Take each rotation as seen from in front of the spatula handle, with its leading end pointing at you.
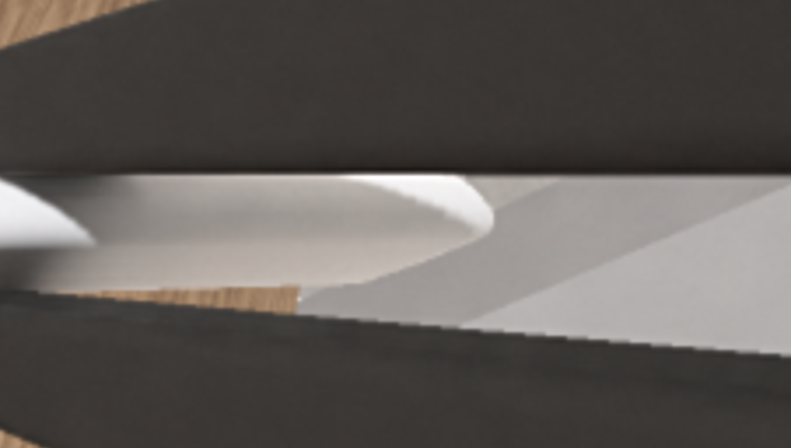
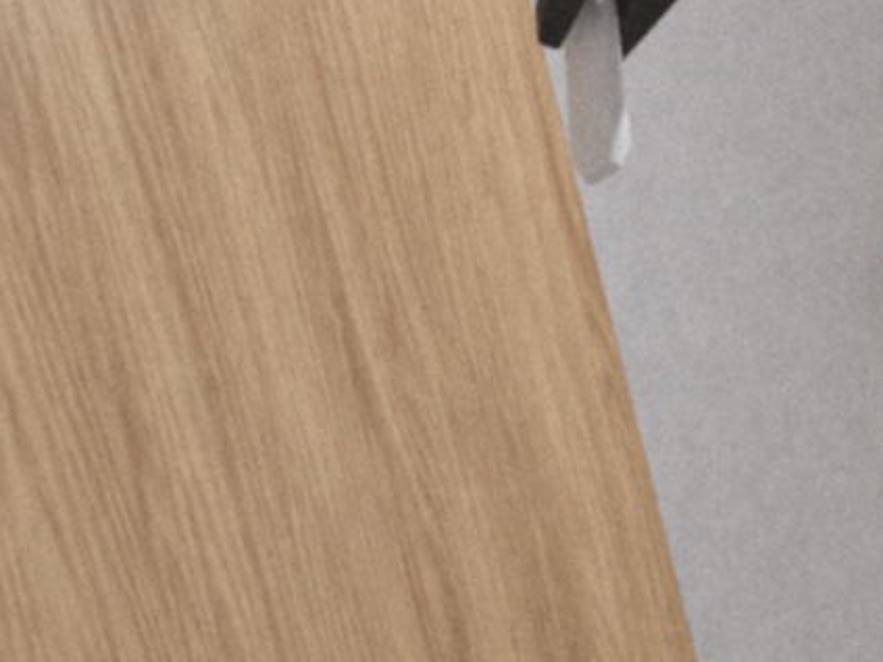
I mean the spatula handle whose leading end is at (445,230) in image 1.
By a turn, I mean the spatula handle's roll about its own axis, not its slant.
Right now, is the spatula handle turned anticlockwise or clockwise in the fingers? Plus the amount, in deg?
Clockwise, 24°
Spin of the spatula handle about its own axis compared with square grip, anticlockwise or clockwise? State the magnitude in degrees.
Clockwise, 24°
